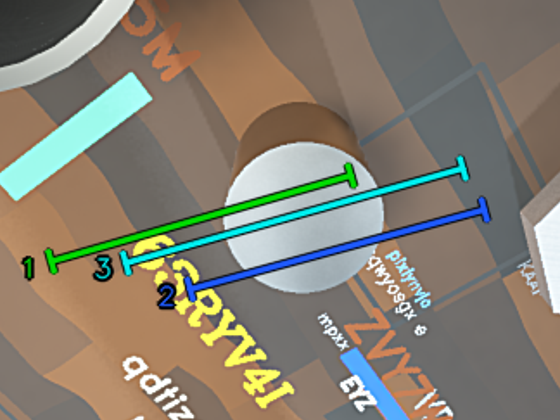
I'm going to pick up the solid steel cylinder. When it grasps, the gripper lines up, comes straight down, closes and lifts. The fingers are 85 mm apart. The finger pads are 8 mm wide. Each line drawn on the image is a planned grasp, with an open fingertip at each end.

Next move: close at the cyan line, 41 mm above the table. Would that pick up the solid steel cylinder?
Yes.
